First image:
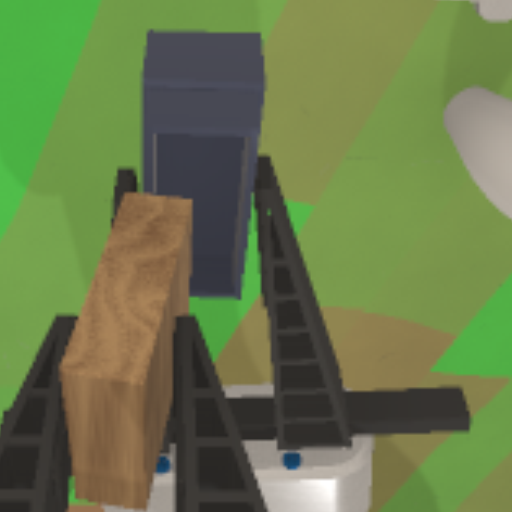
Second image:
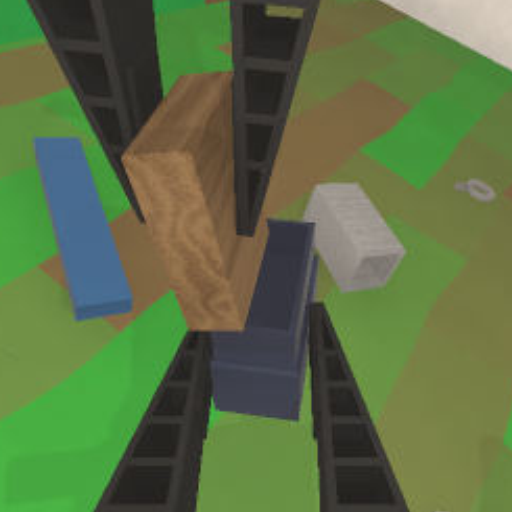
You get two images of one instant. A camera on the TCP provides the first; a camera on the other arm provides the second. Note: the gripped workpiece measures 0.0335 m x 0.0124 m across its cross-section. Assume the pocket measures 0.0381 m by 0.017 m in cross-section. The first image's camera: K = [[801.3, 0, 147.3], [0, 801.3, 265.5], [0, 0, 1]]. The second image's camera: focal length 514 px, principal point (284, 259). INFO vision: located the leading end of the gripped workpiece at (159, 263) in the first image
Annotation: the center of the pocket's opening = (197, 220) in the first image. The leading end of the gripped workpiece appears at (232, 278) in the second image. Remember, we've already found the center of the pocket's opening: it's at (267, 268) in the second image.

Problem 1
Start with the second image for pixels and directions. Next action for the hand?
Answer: Tilt the gripped workpiece's tail end 8° to the right and 2° toward the viewer, pivoting on its leading end. Move the gripped workpiece 9 mm to the right and 6 mm away from the viewer. Then slide it straight in.
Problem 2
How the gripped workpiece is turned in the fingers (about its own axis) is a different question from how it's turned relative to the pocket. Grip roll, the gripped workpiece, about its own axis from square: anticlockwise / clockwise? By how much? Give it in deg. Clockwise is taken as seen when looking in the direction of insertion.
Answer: 0°
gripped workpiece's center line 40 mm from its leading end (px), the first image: (111, 428)
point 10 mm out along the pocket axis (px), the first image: (196, 254)
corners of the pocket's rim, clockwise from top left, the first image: (153, 133), (250, 136), (234, 293), (151, 290)
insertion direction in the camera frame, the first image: [0.06, -0.67, 0.74]
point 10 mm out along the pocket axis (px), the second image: (266, 238)
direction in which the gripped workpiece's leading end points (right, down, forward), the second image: [0.14, 0.75, 0.65]
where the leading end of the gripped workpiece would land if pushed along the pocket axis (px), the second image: (233, 289)
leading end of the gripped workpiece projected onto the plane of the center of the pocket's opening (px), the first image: (160, 251)
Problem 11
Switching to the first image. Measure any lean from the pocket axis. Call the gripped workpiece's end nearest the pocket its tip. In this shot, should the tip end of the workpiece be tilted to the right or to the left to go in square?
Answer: It should be tilted to the left.
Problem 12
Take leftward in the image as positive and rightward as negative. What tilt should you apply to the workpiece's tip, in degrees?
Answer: 8°
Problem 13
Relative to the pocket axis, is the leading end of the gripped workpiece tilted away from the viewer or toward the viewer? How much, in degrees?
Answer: 0°
